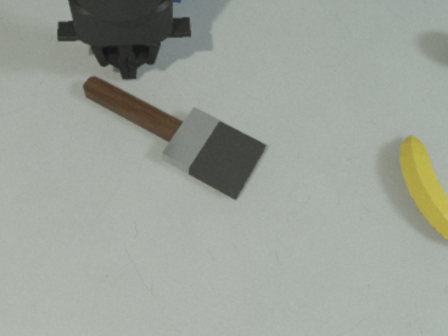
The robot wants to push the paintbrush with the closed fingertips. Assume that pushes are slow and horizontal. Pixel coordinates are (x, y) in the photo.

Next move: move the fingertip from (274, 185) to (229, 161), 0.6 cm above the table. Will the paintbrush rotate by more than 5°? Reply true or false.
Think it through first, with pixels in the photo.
In the photo, it goes mostly left.
The center of mass is at (183, 135).
The push's line passes through the center of mass.
Pushing left, through the center of mass, slides it with almost no turn.
Answer: false
